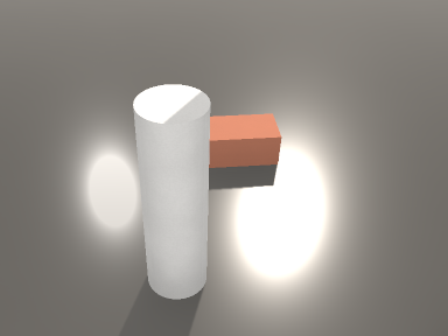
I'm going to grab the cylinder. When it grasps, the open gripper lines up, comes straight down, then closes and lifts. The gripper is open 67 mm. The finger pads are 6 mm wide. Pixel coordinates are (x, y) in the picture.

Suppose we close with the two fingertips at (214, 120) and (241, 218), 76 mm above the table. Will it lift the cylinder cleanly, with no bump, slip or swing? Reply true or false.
false
